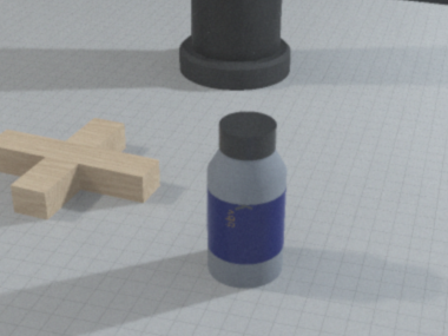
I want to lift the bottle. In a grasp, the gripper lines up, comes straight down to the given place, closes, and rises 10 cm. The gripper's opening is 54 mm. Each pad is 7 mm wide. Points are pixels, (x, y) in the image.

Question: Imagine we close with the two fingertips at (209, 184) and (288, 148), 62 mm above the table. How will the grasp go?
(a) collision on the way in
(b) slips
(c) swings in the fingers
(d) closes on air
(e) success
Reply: e
